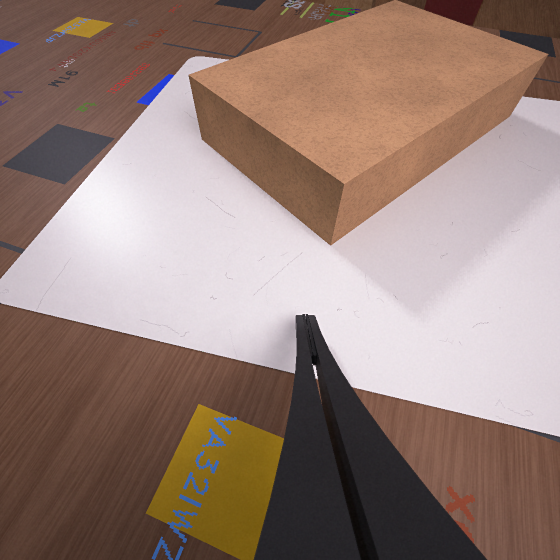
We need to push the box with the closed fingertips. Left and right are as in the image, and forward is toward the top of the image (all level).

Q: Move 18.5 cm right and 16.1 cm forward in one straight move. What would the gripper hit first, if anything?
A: Nothing

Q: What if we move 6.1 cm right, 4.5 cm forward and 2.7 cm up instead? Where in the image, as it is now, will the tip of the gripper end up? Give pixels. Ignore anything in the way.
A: [433, 208]
